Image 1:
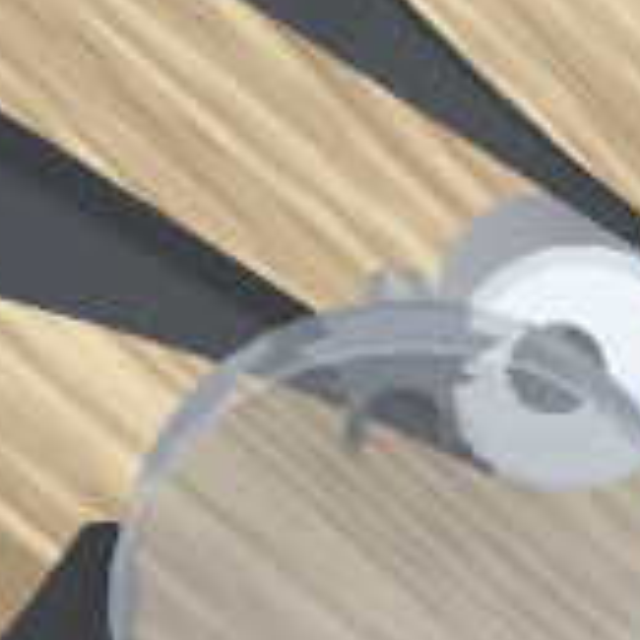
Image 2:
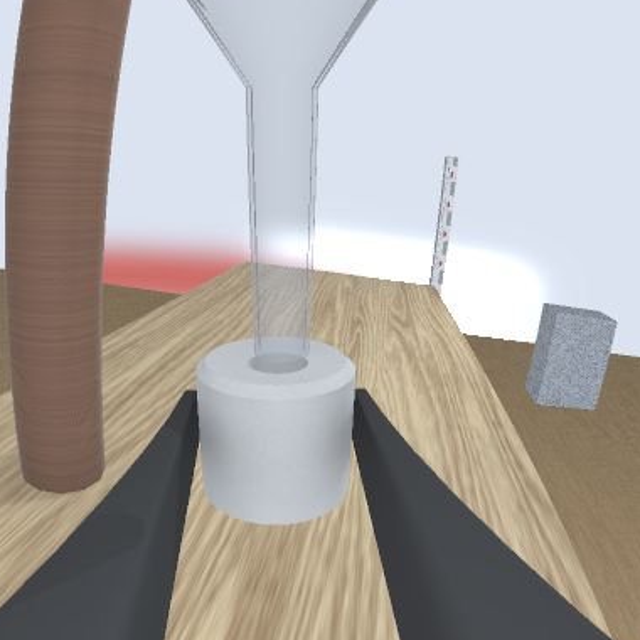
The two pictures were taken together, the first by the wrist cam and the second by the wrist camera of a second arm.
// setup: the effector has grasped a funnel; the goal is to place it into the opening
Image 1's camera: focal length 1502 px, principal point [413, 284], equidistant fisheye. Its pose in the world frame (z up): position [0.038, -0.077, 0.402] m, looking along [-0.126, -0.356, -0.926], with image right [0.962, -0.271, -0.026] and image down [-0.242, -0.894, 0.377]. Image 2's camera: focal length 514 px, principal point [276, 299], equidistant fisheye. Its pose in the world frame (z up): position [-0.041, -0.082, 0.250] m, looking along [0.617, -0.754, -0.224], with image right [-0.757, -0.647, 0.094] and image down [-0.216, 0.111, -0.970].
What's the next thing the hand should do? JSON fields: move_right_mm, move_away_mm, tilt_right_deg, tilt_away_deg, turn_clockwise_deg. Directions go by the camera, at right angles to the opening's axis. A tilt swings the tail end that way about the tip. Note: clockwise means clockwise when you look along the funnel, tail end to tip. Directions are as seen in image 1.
{"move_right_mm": 19.5, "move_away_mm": 18.5, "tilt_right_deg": 0, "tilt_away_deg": 0, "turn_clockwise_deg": 0}
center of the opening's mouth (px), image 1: [556, 369]
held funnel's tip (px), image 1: [397, 299]
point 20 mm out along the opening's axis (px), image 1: [573, 423]
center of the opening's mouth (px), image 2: [277, 362]
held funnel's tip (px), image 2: [281, 352]
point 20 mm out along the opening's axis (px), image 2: [277, 277]
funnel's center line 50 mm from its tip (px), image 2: [282, 57]
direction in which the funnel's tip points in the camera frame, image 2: [0.00, 0.97, 0.23]
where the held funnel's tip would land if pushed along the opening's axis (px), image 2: [281, 413]
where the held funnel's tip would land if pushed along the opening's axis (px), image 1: [396, 273]
